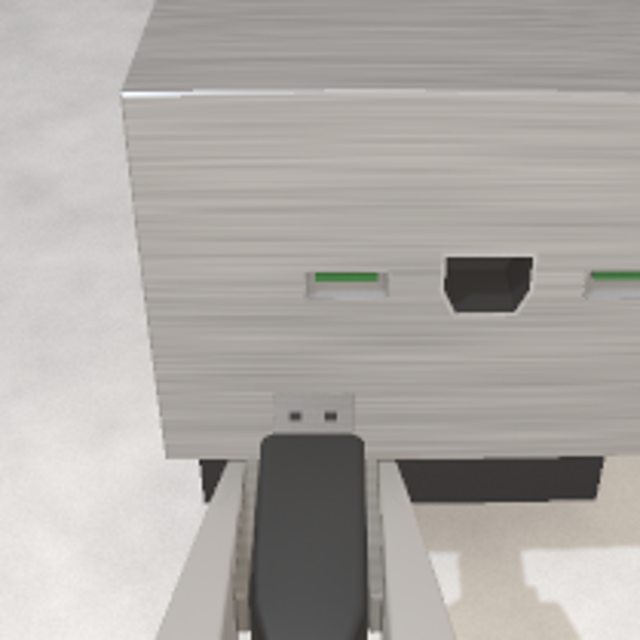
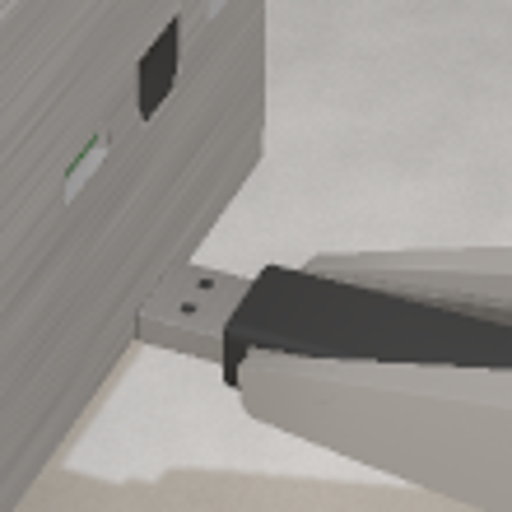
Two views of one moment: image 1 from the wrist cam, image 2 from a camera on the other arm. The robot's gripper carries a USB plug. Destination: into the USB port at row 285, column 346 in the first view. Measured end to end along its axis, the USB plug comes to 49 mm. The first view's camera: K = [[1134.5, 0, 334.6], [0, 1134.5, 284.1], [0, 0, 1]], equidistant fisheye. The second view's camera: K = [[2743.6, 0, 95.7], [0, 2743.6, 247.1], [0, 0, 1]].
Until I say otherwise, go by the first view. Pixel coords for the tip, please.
[314, 402]
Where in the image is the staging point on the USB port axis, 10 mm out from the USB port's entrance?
[347, 325]
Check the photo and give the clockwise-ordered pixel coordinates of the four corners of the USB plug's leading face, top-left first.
[274, 391], [353, 391], [352, 413], [275, 413]
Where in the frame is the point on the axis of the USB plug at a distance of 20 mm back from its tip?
[312, 496]
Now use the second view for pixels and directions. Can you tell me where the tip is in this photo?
[154, 299]
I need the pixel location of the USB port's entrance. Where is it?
[86, 163]
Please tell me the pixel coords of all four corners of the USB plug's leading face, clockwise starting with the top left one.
[174, 257], [174, 286], [135, 342], [134, 313]
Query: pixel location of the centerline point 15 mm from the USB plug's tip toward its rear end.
[267, 329]
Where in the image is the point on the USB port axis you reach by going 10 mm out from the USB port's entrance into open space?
[160, 182]
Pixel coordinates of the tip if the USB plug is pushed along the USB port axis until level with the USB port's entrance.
[72, 277]
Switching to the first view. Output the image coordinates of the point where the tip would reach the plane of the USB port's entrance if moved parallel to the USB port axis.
[315, 356]
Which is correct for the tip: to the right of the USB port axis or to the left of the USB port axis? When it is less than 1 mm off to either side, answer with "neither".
Left
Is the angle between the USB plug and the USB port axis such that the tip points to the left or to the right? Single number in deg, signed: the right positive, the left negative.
0.0
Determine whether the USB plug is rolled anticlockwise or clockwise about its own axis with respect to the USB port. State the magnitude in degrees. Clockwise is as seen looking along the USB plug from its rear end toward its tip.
0.3° clockwise
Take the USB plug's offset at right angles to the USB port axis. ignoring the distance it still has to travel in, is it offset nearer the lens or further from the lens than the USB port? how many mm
further from the lens, 14.1 mm
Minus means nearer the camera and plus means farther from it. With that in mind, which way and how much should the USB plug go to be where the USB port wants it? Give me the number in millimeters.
-14.1 mm
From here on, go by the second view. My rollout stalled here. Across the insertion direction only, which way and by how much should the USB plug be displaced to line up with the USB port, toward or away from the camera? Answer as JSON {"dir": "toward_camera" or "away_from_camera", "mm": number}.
{"dir": "toward_camera", "mm": 5.2}
